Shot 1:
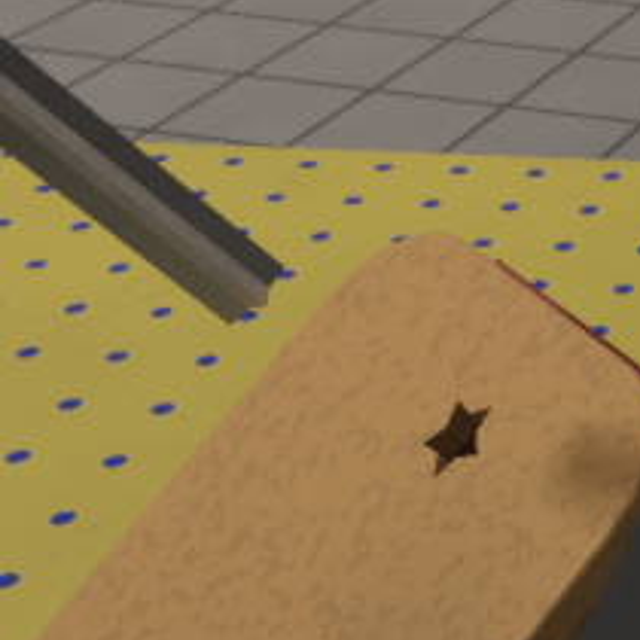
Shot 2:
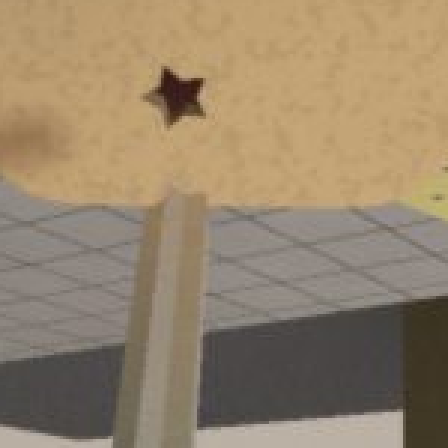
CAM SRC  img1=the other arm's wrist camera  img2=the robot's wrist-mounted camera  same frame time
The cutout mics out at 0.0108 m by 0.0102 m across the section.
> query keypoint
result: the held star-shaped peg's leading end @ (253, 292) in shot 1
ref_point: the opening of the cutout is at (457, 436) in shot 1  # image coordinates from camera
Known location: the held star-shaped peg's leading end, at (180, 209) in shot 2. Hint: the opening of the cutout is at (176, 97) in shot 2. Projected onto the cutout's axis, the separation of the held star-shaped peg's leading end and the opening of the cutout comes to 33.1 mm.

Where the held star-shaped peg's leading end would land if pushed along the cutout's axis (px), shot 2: (202, 95)
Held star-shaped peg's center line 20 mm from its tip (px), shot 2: (170, 304)
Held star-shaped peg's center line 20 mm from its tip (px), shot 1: (128, 192)

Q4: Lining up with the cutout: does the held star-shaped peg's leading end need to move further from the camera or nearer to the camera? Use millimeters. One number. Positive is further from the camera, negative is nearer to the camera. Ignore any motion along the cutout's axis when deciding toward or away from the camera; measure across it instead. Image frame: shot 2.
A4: 1.3
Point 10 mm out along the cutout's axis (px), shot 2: (169, 128)

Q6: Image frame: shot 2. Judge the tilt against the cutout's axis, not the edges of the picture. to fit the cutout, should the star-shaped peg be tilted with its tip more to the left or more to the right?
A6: right

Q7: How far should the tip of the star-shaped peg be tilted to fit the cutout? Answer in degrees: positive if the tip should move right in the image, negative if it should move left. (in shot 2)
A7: +3°
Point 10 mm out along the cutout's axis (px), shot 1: (403, 397)

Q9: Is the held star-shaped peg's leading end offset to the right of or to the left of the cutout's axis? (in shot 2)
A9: Right

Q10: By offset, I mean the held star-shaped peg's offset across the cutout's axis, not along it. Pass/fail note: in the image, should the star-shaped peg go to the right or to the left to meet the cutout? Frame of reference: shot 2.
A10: To the left

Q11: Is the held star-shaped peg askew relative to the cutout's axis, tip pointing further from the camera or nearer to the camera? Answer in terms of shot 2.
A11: Nearer
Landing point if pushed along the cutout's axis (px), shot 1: (441, 426)

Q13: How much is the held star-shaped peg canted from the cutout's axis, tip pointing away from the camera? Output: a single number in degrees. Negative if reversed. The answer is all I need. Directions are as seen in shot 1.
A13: -2

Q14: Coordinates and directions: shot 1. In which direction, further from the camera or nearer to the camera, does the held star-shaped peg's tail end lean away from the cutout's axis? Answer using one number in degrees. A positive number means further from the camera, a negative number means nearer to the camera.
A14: 2
